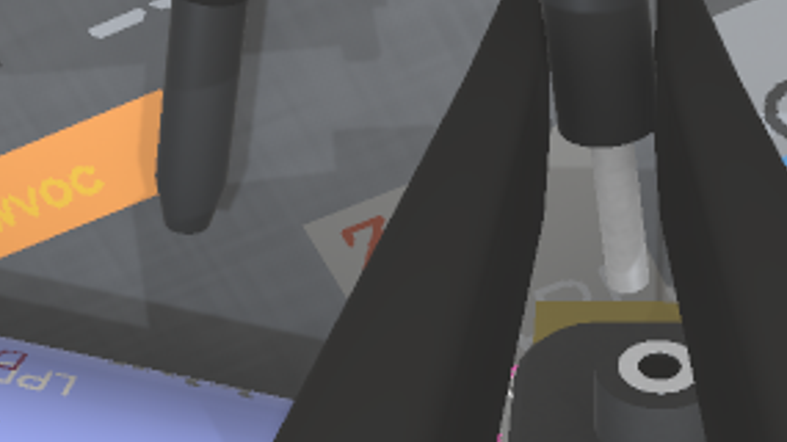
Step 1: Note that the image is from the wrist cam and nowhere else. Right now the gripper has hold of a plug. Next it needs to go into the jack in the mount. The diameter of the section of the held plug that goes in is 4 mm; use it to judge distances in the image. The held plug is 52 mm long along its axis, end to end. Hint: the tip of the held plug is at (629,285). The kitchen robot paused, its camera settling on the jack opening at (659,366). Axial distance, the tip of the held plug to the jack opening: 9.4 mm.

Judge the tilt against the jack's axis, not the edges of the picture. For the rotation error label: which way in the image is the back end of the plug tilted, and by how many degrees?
Left, 6°
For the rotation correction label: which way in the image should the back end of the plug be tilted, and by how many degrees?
Right, 6°
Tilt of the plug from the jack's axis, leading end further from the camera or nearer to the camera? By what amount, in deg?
Further, 1 deg
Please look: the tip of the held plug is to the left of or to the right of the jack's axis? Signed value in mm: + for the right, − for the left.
-3.0
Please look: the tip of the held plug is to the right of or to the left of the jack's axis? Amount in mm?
Left, 3.0 mm
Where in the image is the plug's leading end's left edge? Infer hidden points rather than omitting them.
(614,286)
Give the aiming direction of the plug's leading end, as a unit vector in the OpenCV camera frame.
[0.11, 0.91, 0.41]
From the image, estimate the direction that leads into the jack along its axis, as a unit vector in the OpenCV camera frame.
[0.00, 0.92, 0.39]
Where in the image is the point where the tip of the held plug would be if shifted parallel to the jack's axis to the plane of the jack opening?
(628,365)
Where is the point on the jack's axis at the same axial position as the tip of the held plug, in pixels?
(661,285)
